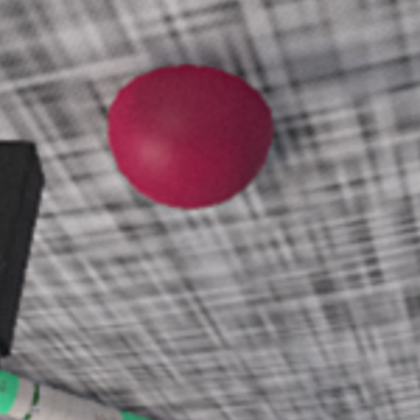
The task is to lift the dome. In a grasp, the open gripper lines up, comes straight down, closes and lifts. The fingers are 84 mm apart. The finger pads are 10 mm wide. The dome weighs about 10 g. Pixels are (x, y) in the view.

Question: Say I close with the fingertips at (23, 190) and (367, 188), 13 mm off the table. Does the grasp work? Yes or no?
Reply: No
